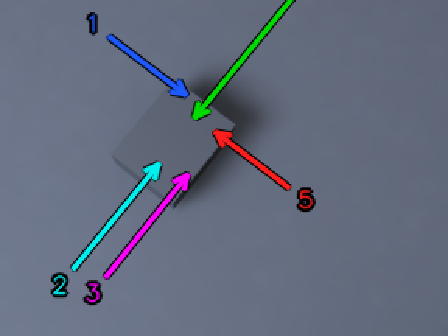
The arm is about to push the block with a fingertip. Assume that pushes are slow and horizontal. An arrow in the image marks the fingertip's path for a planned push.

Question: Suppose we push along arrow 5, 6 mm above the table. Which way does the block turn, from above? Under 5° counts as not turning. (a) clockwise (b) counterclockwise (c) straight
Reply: b
